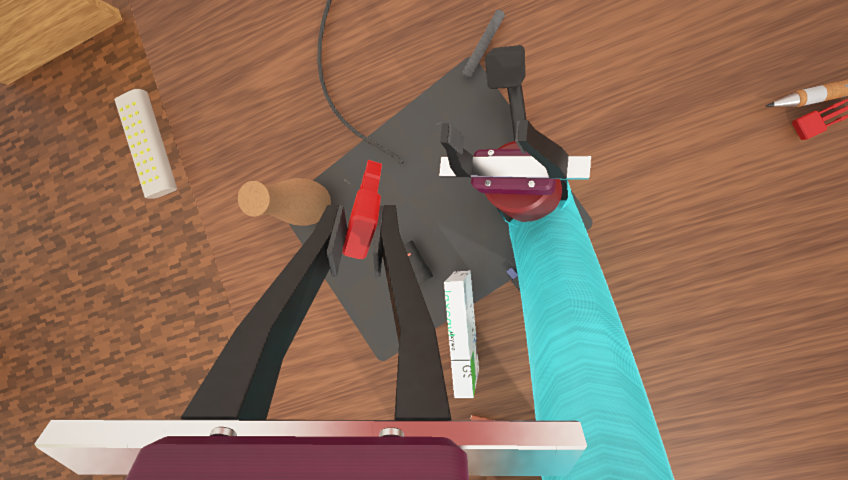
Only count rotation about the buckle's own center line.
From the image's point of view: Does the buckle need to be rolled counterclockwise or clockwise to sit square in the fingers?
counterclockwise
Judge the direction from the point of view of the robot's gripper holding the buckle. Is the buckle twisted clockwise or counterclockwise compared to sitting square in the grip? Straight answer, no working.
clockwise
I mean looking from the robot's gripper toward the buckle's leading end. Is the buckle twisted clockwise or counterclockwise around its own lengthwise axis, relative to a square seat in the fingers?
clockwise
